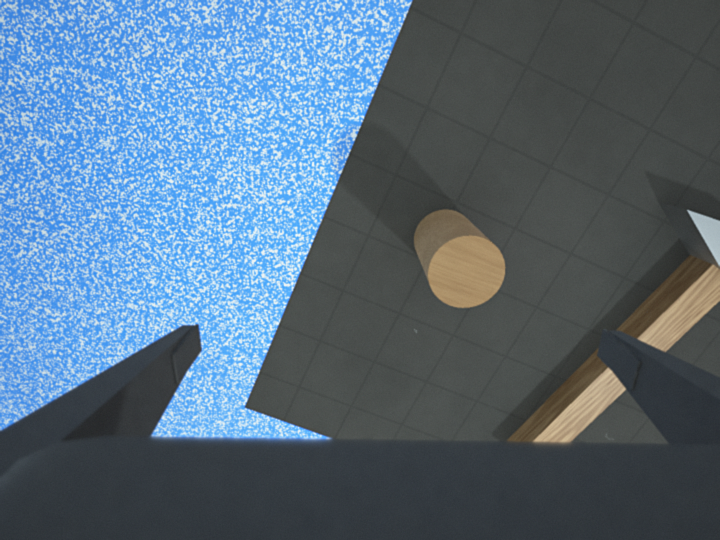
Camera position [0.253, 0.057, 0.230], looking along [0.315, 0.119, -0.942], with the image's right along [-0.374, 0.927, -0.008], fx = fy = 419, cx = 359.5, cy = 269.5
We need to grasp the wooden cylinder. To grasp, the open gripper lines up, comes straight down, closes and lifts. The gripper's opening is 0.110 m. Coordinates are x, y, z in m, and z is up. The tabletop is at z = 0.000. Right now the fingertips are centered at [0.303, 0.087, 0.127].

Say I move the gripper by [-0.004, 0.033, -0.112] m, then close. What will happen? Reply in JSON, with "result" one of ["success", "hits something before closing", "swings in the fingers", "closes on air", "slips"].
{"result": "success"}

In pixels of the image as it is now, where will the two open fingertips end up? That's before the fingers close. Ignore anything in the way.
[339, 249] and [545, 251]

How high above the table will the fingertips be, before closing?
0.016 m

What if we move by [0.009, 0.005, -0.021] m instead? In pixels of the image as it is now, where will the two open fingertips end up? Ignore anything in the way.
[230, 333] and [563, 337]

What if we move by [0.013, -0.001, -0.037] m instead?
[226, 317] and [524, 321]
